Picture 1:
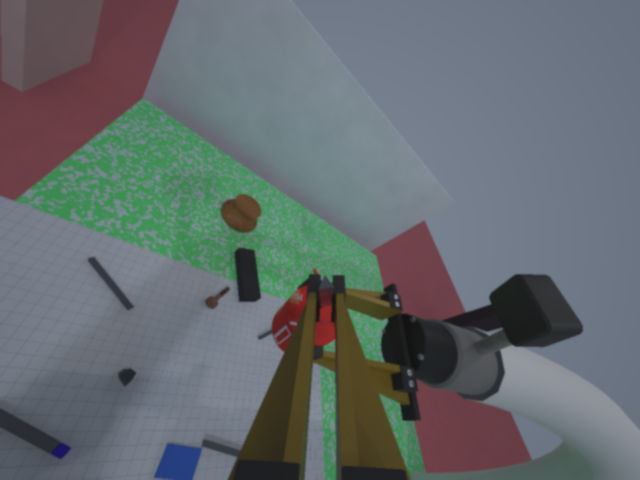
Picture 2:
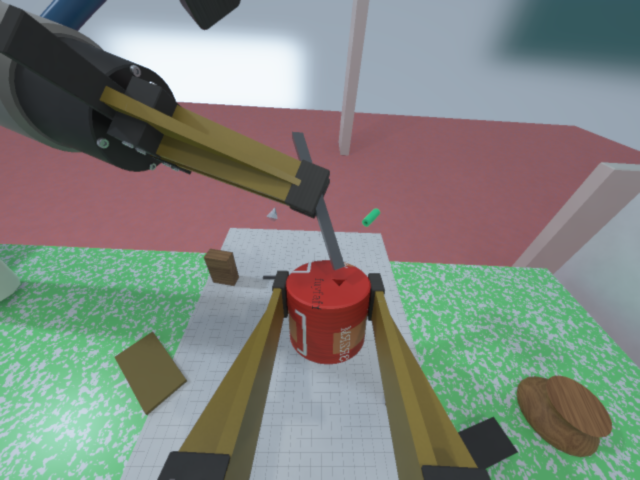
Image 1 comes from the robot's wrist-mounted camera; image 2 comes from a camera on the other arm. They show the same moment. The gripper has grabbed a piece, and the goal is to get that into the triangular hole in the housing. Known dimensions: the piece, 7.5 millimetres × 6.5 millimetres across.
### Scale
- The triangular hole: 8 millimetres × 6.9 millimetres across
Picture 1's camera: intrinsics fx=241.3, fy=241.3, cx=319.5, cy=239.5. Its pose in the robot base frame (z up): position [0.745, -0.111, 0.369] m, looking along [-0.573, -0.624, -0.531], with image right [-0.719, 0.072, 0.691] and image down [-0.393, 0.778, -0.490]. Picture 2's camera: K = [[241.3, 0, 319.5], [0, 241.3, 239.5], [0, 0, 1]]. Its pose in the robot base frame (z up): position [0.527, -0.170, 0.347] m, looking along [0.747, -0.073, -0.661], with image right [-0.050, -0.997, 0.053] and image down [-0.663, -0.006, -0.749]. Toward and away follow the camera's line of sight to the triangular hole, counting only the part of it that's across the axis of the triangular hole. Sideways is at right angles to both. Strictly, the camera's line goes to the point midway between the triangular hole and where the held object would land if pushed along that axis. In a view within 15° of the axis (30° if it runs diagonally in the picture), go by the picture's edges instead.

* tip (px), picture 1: (325, 303)
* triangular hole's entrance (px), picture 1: (318, 305)
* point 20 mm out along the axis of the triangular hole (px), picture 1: (330, 296)
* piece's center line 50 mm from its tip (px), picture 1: (325, 293)
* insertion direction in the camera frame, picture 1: [-0.45, 0.56, 0.70]
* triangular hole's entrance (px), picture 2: (339, 281)
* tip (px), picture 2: (337, 268)
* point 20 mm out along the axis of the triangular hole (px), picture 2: (340, 249)
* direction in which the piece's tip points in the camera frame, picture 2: [0.30, 0.95, -0.06]
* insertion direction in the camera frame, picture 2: [0.00, 0.91, 0.41]
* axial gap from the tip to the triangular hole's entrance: 9.1 mm
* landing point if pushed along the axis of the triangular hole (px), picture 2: (337, 282)
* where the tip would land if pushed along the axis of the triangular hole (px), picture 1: (320, 307)

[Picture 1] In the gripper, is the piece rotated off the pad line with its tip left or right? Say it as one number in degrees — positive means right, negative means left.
0

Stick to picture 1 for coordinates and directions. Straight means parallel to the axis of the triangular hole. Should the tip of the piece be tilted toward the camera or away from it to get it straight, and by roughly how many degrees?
Toward the camera, 32°

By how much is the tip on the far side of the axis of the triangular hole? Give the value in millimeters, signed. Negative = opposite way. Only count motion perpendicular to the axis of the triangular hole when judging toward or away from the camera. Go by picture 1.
+0.5

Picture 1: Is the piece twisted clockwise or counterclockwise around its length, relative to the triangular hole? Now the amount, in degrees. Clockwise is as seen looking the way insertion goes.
clockwise, 17 deg

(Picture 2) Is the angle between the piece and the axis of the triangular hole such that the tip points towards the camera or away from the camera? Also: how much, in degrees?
towards, 26 deg

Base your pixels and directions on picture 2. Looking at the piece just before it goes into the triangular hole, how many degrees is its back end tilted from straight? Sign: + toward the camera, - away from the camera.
-26°

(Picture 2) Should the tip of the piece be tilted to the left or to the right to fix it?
The tip should be tilted to the left.

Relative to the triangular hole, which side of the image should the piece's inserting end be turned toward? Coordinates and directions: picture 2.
Left
